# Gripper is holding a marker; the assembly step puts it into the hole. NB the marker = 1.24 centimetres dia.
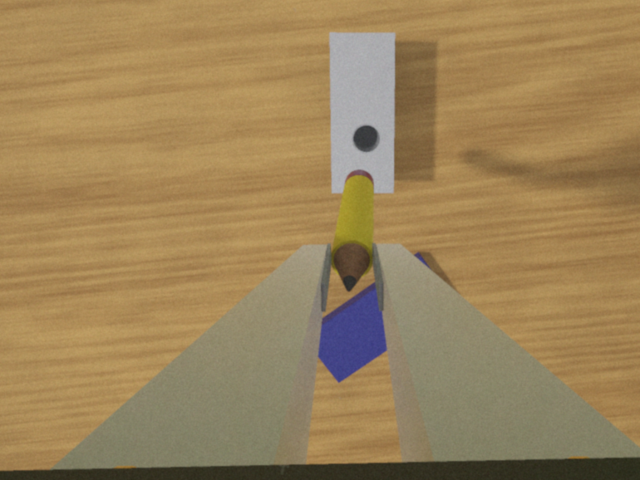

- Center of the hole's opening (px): (366, 138)
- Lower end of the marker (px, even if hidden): (359, 182)
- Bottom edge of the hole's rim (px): (366, 152)
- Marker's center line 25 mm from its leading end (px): (357, 200)
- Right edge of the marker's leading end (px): (371, 183)
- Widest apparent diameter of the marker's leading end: 24 px
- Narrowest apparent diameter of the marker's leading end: 23 px
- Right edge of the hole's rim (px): (380, 138)
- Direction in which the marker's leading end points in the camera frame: [0.02, -0.33, 0.94]
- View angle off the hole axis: 4 deg
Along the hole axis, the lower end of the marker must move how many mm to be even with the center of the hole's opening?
Hard to tell from nearly end-on: about 72 to 105 mm. A side view would settle it.
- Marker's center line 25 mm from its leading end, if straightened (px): (360, 191)
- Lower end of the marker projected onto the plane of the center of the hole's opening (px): (357, 164)
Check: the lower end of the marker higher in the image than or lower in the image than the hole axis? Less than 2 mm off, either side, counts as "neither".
Lower
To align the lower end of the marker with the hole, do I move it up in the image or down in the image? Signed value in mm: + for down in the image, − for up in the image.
-14
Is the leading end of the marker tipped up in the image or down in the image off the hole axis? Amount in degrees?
8 deg up
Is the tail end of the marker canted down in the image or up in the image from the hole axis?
Down
